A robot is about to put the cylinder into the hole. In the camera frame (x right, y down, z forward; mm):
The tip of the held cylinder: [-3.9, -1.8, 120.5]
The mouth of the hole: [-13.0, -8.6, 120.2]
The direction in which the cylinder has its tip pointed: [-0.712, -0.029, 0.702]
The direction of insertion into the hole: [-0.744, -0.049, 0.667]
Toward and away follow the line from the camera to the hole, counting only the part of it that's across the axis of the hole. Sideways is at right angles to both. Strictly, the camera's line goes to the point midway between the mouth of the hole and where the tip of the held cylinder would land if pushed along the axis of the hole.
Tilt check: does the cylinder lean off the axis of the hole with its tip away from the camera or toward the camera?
Away
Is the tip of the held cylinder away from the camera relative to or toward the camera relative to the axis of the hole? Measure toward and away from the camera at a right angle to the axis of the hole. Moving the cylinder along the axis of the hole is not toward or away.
Away
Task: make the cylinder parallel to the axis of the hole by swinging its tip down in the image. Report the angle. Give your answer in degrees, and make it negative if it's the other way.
-1
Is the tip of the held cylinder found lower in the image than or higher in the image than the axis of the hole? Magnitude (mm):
Lower, 6.5 mm
